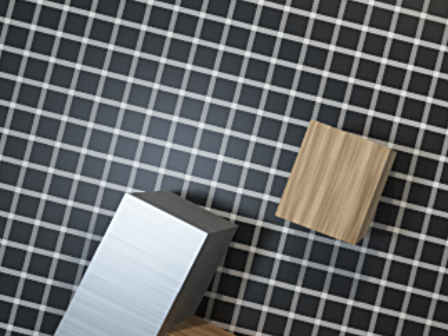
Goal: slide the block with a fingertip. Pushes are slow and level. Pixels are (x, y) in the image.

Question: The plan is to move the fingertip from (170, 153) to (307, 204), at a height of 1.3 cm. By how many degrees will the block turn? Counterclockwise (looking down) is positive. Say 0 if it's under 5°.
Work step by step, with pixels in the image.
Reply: In the image, it goes mostly right.
The center of mass is at (340, 181).
The push's line passes below the center of mass.
Pushing right, below the center of mass, turns it counterclockwise.
Answer: 27
